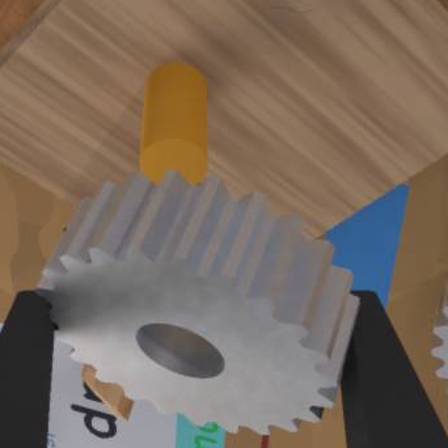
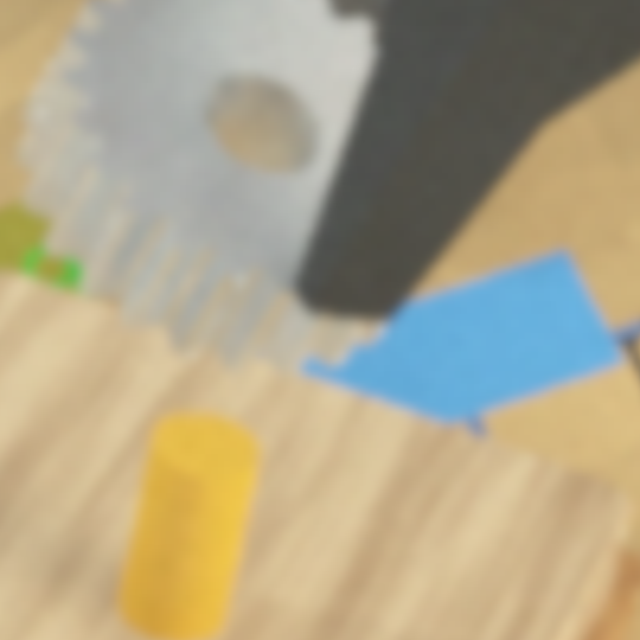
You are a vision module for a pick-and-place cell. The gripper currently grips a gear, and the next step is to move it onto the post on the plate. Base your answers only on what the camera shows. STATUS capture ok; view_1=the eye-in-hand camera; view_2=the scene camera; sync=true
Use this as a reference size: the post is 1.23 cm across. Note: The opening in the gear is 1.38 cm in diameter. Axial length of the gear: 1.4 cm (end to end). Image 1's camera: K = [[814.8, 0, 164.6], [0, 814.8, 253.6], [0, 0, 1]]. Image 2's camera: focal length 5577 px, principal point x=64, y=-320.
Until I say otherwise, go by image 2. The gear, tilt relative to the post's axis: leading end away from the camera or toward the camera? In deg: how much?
Away, 14 deg

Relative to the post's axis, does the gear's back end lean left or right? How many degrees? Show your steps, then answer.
Leading end at x=214, y=204
10 mm back along its center line: x=248, y=147
If it were straight, that would be at x=229, y=127
The difference has a component of 22.7 px right
At about 9.27 px/mm, that's 22.7 / 9.27 = 2.4 mm
Its back end leans asin(2.4 / 10) = 14° that way, so its leading end points left
Answer: Right, 14 deg

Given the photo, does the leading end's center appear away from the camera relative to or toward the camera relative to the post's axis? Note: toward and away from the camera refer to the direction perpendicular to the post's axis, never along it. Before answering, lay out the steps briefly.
Image 2: leading end at x=214, y=204, post at x=206, y=444
Image 1: leading end at x=210, y=276, post at x=173, y=165
Let g be the gap along the axis, d the offset away from image 2's camera, and s the offset to the right in image 2
s ≈ -4.5 mm
In image 2 it looks 25.5 mm out along the axis: 0.82 g + 0.57 d = 25.5
In image 1 it looks 6.5 mm across the axis (right is positive): 0.88 d - 0.47 s = 6.5
Solving: g = 27.6 mm, d = 5.0 mm
Answer: Away
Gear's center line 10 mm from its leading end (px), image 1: x=189, y=328
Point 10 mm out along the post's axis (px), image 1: x=171, y=203
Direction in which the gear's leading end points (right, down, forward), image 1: [0.35, -0.76, 0.56]
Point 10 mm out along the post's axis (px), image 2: x=221, y=370
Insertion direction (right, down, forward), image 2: [-0.16, 0.87, 0.46]
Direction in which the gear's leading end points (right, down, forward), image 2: [-0.36, 0.67, 0.65]
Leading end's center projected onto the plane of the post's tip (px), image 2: x=171, y=410
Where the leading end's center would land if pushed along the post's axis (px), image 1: x=209, y=159
